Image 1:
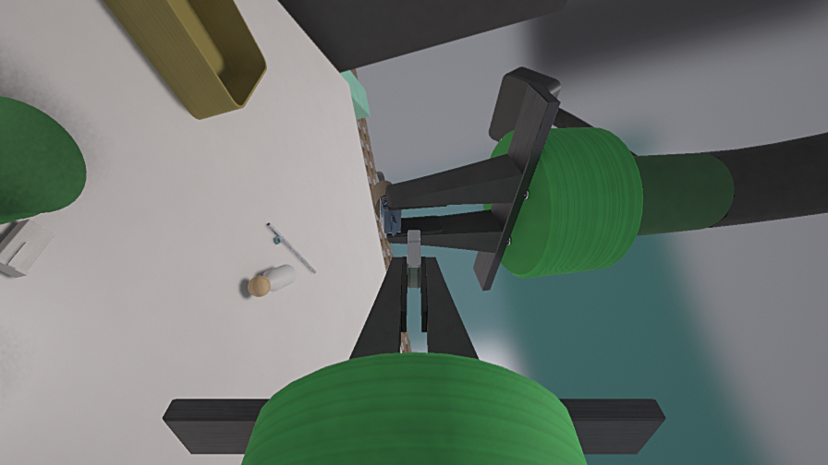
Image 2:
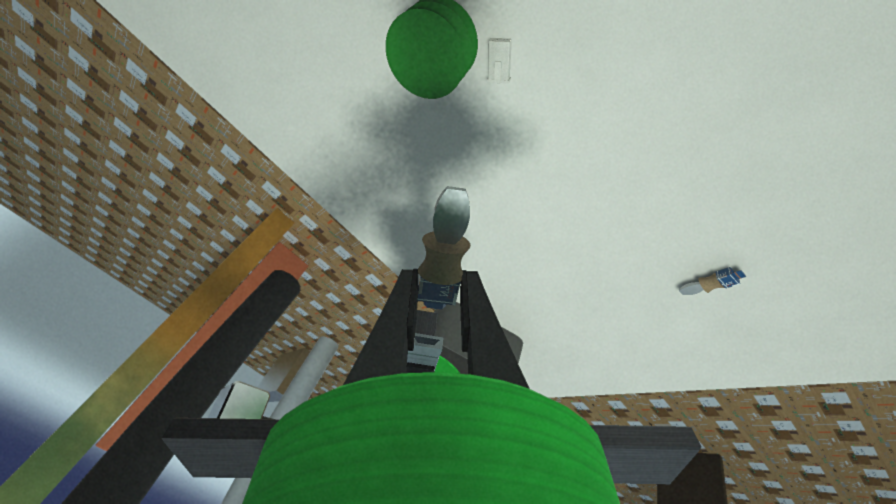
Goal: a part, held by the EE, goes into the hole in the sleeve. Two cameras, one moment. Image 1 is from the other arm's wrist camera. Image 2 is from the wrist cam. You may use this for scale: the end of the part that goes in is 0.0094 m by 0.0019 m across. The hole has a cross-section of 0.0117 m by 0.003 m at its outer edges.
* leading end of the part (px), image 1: (394, 228)
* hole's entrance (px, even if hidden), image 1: (413, 242)
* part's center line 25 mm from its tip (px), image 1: (386, 202)
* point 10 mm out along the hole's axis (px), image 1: (413, 230)
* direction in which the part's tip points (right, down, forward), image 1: [0.23, 0.60, -0.77]
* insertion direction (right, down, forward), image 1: [0.00, 0.59, -0.81]
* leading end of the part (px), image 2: (434, 307)
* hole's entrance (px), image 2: (426, 340)
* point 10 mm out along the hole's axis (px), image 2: (429, 329)
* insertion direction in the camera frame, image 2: [-0.17, 0.64, 0.75]
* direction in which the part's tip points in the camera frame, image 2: [-0.15, 0.80, 0.58]
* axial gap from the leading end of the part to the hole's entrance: 12.1 mm
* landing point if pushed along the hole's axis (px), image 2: (430, 321)
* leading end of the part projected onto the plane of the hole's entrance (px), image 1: (393, 243)

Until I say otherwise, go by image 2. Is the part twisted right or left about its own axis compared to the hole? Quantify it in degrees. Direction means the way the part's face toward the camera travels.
3° right

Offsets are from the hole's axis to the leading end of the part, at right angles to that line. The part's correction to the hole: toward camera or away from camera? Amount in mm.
Toward camera, 9.5 mm.

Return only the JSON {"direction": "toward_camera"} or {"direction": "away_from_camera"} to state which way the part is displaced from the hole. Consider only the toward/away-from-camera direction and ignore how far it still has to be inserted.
{"direction": "away_from_camera"}

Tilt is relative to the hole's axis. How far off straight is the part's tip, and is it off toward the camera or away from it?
13°, toward the camera
